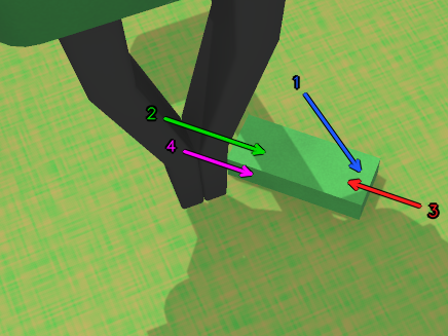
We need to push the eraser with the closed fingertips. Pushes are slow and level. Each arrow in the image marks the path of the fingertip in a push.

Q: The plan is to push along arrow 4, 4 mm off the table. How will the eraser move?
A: It slides, and turns counterclockwise by about 15° (seen from above).
